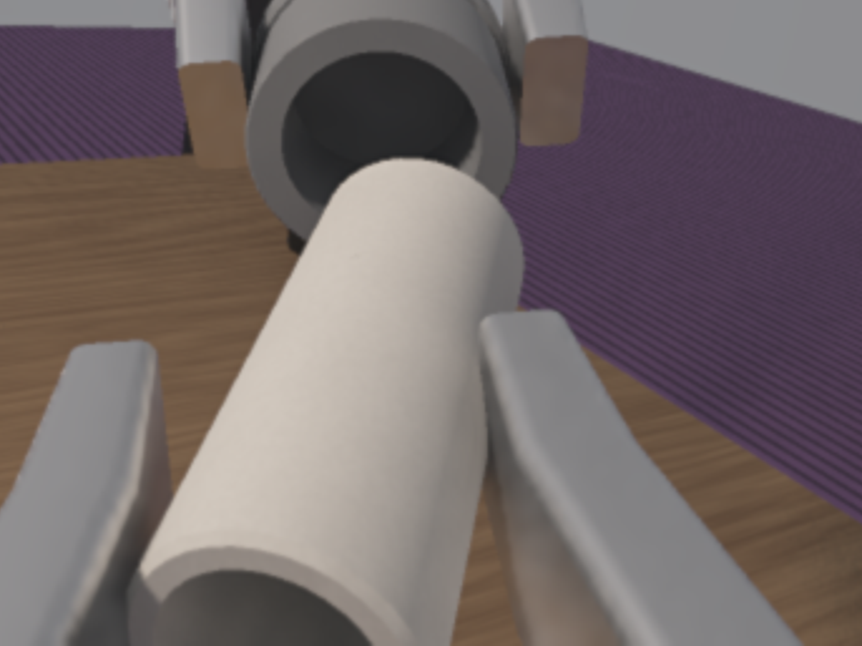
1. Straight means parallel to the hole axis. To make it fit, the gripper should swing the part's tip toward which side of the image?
Left
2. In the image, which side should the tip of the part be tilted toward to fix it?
Left
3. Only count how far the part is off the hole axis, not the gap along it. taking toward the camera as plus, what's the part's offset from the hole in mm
-8.2 mm
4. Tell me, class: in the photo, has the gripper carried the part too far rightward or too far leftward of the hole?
It has carried it too far rightward.
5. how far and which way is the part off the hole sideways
4.6 mm right
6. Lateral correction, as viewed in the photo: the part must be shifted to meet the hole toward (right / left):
Left
